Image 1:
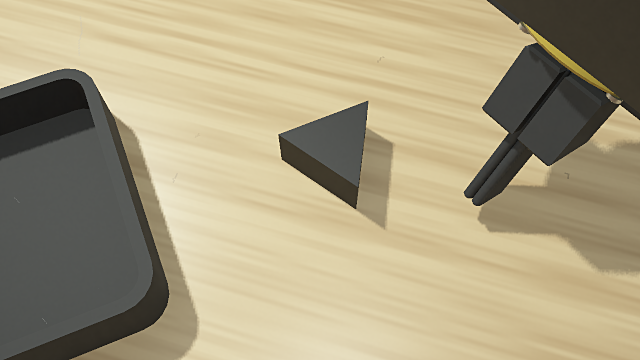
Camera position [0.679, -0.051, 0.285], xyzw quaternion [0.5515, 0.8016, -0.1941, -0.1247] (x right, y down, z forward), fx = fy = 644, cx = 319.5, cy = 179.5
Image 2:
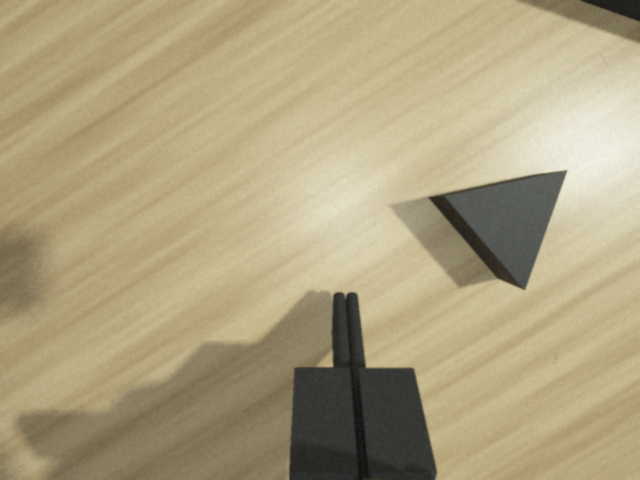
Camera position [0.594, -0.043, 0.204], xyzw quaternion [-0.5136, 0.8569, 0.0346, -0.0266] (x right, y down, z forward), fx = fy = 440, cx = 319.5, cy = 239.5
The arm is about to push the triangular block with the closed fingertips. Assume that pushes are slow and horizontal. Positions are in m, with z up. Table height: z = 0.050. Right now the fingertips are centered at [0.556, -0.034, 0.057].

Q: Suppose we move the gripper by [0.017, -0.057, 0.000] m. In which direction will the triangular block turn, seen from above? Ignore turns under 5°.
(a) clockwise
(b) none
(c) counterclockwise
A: a

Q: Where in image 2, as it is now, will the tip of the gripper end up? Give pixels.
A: [472, 190]

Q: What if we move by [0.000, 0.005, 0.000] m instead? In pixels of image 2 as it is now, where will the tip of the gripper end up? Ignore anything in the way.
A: [330, 319]
